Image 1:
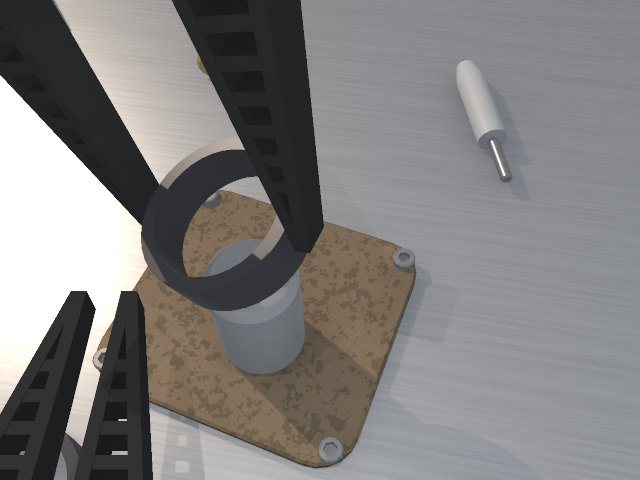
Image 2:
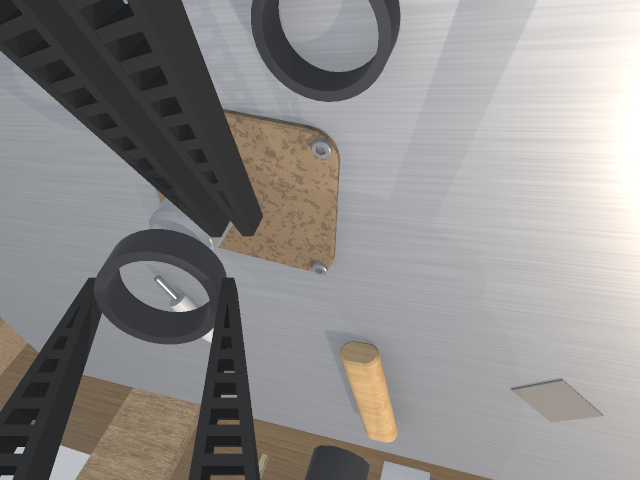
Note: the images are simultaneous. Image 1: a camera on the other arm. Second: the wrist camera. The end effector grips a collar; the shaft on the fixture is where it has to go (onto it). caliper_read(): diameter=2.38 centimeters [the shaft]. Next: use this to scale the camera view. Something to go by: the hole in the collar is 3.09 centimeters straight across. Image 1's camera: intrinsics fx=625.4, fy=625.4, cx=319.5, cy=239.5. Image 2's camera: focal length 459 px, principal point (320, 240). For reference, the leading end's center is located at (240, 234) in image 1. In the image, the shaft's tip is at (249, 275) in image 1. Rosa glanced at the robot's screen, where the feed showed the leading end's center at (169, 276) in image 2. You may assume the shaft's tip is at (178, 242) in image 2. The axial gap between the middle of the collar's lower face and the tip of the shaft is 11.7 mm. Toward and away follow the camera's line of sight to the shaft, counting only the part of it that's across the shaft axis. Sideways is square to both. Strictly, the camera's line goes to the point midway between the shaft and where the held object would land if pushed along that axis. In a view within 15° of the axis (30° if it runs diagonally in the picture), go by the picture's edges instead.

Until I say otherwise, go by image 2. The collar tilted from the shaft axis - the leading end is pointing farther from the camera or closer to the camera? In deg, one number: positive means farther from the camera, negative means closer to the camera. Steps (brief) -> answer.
If it were straight, the collar would be seen about 62° from end-on
It's seen about 43° from end-on
Its tail end leans 62 - 43 = 19° closer to the camera, so its leading end points farther from the camera
Answer: +19
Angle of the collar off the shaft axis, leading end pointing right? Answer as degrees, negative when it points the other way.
-8
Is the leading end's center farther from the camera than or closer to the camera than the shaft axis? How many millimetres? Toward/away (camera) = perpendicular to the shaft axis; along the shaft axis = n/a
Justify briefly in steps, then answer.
Image 2: leading end at (169, 276), shaft at (178, 242)
Image 1: leading end at (240, 234), shaft at (249, 275)
Let g be the gap along the axis, d the offset away from image 2's camera, and s the offset to the right in image 2
s ≈ 4.0 mm
In image 2 it looks 10.7 mm out along the axis: 0.85 g + 0.53 d - 0.01 s = 10.7
In image 1 it looks 0.0 mm across the axis (right is positive): 0.94 d - 0.35 s = 0.0
Solving: g = 11.7 mm, d = 1.5 mm
Answer: 1.5 mm farther
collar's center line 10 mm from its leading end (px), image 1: (218, 214)
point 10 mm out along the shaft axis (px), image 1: (244, 253)
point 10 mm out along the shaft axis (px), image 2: (162, 264)
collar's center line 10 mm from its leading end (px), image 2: (160, 297)
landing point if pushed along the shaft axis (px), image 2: (187, 250)
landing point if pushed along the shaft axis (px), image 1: (246, 261)
